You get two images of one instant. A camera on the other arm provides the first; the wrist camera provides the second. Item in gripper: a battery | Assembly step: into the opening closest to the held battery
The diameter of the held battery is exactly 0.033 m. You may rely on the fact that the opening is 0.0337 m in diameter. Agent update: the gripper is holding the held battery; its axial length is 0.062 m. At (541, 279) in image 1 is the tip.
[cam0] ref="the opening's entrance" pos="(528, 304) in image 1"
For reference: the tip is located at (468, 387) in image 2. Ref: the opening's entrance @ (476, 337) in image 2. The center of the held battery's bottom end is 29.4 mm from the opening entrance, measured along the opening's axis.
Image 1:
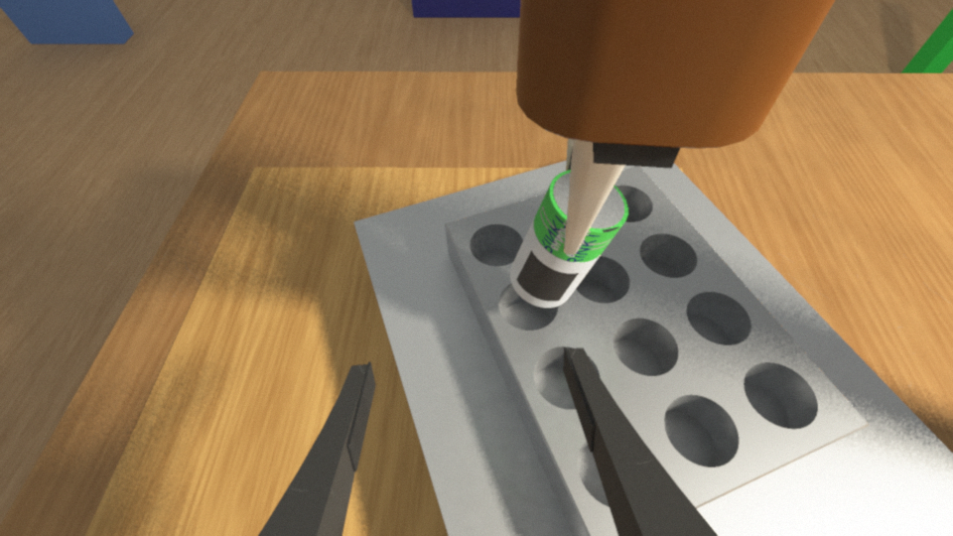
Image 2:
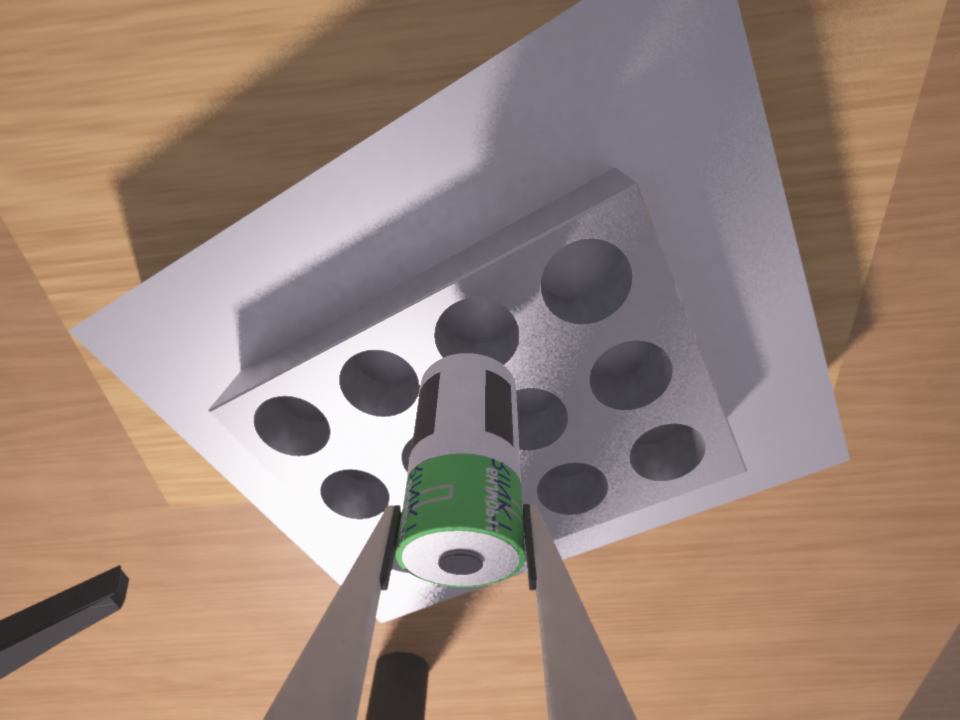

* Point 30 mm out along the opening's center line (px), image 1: (532, 273)
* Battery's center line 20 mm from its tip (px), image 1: (554, 257)
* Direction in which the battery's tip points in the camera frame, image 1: [-0.19, 0.54, 0.82]
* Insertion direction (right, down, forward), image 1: [0.02, 0.58, 0.82]
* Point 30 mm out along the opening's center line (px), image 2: (475, 377)
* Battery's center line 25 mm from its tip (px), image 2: (465, 446)
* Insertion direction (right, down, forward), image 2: [0.01, -0.49, 0.87]
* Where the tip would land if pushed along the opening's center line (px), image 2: (470, 347)
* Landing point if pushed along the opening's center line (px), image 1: (536, 308)

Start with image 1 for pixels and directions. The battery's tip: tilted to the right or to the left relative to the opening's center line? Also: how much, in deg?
12.5° left

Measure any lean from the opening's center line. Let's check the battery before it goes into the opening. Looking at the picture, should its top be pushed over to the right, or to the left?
Left

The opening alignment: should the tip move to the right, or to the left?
Left

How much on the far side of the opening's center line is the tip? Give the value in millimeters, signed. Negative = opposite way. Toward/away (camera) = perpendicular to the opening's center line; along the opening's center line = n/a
-2.3

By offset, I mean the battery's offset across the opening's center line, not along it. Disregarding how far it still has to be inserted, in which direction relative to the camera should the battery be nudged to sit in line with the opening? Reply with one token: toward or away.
away
